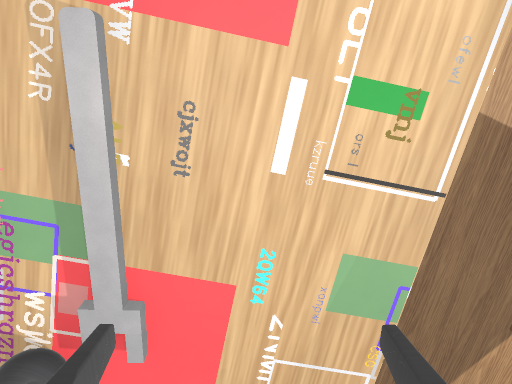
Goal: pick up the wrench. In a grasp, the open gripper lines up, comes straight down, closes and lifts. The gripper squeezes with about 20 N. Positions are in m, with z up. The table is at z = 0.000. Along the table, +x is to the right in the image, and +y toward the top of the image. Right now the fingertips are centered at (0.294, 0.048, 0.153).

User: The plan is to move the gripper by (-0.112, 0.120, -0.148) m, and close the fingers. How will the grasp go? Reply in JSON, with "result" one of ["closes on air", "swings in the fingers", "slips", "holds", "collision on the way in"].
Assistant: {"result": "swings in the fingers"}

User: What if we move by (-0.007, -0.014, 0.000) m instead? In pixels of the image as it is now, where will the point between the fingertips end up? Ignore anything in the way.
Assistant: (229, 367)

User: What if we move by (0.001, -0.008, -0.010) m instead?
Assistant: (251, 333)
